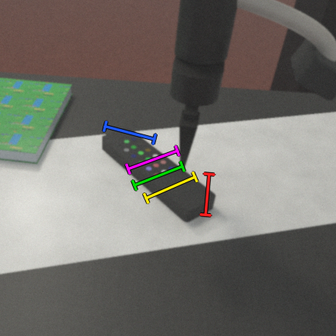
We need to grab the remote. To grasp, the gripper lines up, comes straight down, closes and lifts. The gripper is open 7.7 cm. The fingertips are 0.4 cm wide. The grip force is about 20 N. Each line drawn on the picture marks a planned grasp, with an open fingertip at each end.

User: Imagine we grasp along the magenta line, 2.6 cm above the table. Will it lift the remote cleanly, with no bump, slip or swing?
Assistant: No
